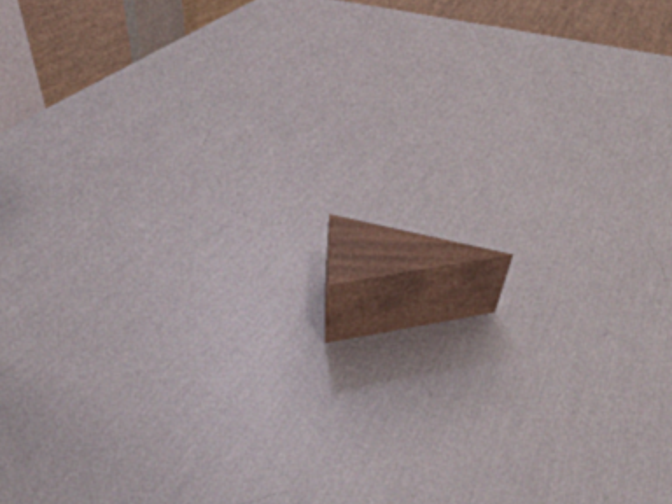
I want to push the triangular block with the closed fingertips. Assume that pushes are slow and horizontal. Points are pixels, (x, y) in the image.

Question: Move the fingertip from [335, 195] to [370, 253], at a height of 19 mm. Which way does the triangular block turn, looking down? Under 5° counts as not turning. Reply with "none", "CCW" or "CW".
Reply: CCW
